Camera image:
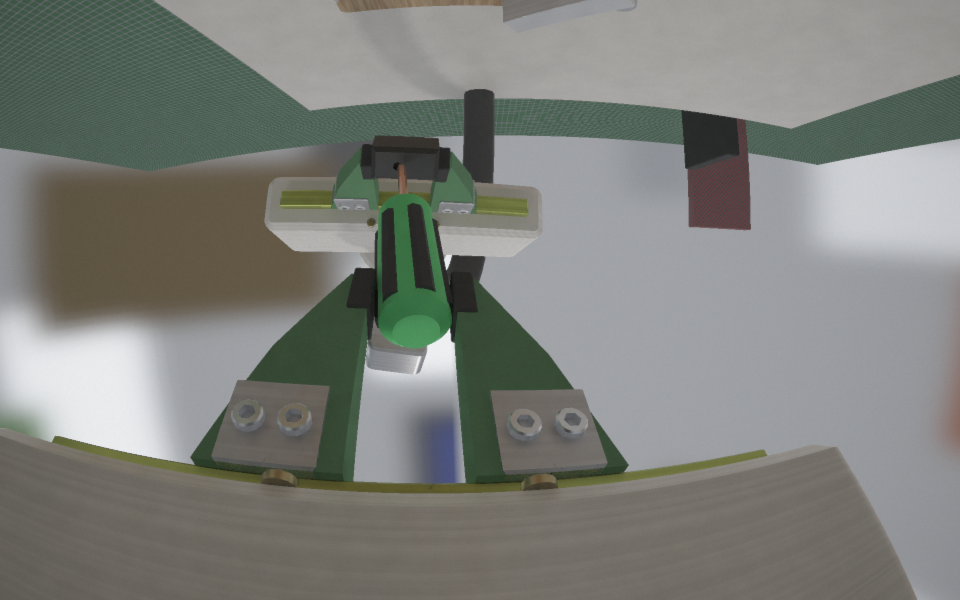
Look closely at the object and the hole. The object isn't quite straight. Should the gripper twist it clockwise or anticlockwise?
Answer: anticlockwise
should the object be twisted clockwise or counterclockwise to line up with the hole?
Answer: counterclockwise
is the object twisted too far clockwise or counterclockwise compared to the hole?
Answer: clockwise
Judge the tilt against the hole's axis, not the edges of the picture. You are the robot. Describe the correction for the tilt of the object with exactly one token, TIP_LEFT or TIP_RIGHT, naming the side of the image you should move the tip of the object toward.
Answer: TIP_RIGHT
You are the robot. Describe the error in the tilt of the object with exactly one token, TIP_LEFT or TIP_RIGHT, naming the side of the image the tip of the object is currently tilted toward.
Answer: TIP_LEFT
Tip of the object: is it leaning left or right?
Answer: Left.
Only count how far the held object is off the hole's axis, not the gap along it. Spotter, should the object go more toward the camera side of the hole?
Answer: No
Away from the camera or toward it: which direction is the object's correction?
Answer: Away from the camera.
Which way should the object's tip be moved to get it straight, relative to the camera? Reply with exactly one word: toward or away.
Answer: away
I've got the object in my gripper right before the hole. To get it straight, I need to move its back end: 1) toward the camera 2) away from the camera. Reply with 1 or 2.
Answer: 1
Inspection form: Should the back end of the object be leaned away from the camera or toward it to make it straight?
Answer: The back end should be leaned 3° toward the camera.
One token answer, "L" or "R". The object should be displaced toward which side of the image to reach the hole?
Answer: L
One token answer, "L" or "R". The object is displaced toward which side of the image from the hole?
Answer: R
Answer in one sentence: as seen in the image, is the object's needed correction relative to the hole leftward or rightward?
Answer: Its needed correction is leftward.
